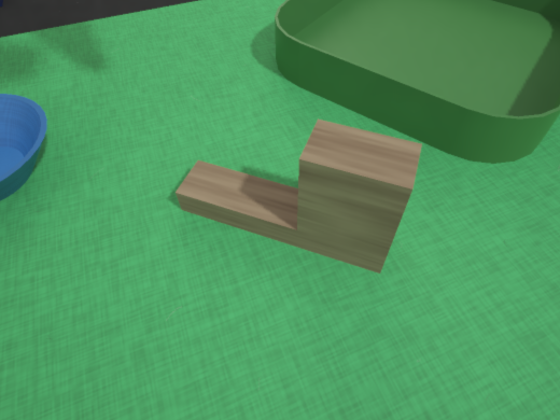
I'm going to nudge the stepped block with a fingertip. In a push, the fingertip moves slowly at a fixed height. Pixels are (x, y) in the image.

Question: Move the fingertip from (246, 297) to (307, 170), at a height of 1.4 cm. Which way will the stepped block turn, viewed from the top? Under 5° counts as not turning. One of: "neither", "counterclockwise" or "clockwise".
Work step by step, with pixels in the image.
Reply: In the image, it goes mostly up.
The center of mass is at (319, 201). Projected to the push's height, it's at (317, 216).
The push's line passes left of the center of mass.
Pushing up, left of the center of mass, turns it clockwise.
Answer: clockwise
